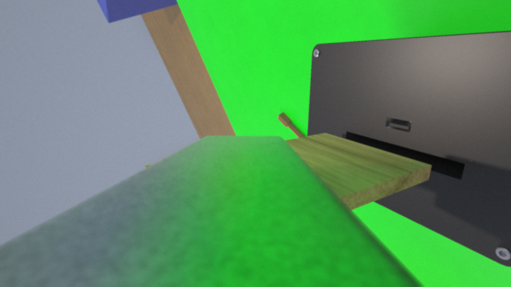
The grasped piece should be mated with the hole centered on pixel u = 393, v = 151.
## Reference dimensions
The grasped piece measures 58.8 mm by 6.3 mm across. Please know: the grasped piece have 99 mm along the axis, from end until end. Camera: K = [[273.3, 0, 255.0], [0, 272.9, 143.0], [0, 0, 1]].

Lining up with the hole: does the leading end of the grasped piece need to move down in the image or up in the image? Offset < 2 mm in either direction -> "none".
down

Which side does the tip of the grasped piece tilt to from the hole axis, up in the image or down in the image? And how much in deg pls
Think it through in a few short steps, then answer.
Tip at (368, 152)
30 mm back along its center line: (323, 163)
If it were straight, that would be at (323, 163)
The difference has a component of 0.1 px down in the image
At about 2.3 px/mm, that's 0.1 / 2.3 = 0.0 mm
Its rear end leans asin(0.0 / 30) = 0° that way
Answer: 0 deg

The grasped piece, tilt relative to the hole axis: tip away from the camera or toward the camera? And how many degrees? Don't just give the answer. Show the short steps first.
If it were straight, the grasped piece would be seen about 39° from end-on
It's seen about 39° from end-on
Its rear end leans 39 - 39 = 0°
Answer: 0 deg

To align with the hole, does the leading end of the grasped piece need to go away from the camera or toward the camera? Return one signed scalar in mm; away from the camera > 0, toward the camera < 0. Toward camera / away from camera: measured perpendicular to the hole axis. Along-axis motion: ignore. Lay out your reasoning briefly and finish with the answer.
Tip at (368, 152), hole at (393, 151)
Gap along the axis ≈ 9.5 mm
Pushed straight in, it lands at (380, 149)
Its miss has a component of 11.7 px away from the camera
Scale that way ≈ 1.79 px/mm
Offset = 11.7 / 1.79 = 6.5 mm
Answer: -6.5

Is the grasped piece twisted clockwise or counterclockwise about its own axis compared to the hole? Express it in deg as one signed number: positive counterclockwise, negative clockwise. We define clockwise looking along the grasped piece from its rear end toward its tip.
0
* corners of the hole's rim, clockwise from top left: (346, 131), (465, 163), (461, 180), (345, 143)
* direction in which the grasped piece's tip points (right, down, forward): [0.86, -0.15, 0.49]
